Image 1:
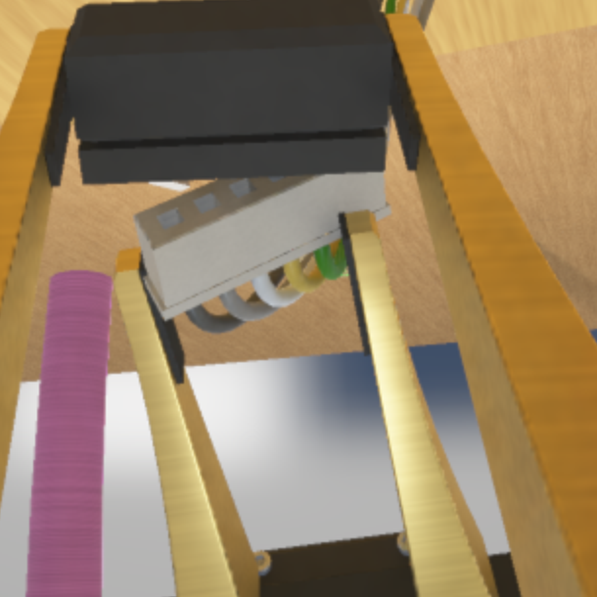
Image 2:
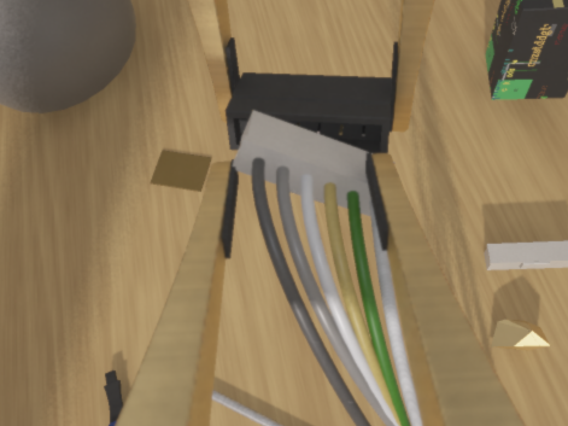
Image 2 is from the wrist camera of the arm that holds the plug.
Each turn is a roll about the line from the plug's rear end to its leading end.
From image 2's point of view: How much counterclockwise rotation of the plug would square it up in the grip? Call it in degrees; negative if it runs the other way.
+25
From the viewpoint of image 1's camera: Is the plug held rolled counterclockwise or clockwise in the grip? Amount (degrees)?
25° counterclockwise
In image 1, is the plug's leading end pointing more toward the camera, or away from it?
Toward
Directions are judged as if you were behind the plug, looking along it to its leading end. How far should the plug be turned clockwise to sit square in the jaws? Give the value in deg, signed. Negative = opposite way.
-25
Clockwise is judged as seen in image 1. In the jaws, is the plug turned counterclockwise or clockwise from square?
Counterclockwise
